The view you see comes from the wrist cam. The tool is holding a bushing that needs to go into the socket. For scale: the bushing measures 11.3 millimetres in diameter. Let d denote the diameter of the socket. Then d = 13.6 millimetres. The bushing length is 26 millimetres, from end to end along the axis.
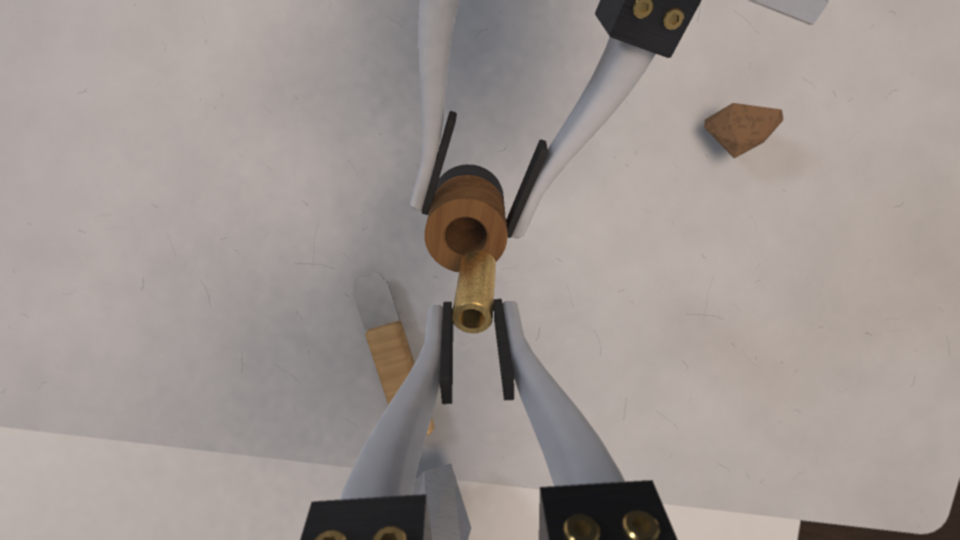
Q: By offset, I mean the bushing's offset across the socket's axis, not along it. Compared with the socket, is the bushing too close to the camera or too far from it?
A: Too far
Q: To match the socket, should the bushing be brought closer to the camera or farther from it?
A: Closer
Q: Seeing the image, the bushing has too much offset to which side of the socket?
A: The right
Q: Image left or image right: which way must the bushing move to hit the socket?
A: Image left
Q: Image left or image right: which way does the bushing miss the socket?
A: Image right
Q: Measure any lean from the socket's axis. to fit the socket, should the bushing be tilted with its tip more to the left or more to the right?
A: left
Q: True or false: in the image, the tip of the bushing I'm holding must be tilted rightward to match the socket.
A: False
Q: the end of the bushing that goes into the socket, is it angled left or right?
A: right
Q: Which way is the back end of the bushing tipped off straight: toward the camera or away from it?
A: The back end is tipped away from the camera.
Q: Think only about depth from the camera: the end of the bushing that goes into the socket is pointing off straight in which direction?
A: Toward the camera
